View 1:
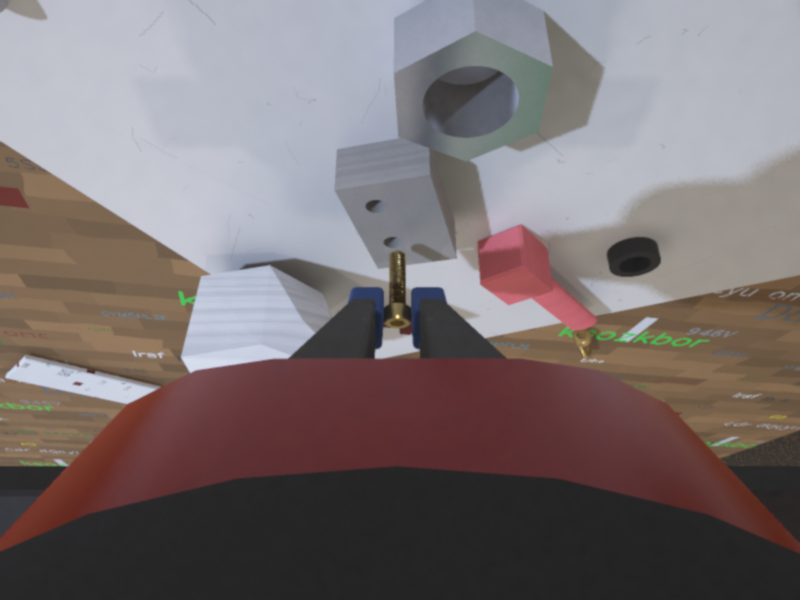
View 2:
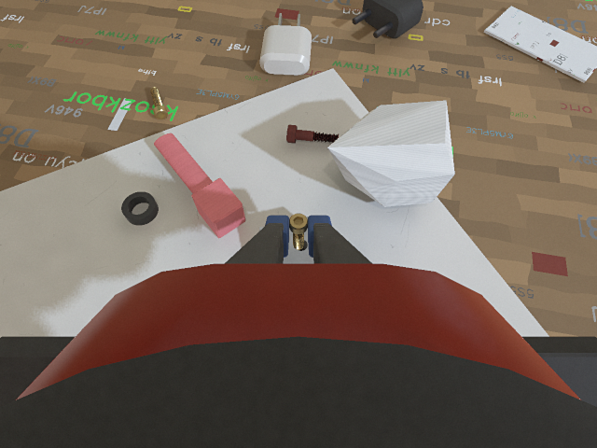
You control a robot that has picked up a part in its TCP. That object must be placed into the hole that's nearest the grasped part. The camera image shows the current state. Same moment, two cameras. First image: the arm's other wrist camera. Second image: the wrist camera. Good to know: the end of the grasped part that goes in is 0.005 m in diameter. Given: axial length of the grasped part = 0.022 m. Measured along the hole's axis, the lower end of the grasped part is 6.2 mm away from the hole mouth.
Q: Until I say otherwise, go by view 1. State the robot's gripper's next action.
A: Shift the part 1.2 mm to the left and 3.1 mm away from the viewer. Then push it straight in.
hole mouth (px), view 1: (393, 242)
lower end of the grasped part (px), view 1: (397, 254)
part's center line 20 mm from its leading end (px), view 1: (397, 315)
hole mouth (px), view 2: (301, 244)
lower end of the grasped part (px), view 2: (298, 245)
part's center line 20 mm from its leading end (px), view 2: (298, 223)
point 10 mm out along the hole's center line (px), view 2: (301, 235)
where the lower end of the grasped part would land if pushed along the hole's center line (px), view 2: (298, 250)
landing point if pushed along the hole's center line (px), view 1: (397, 236)
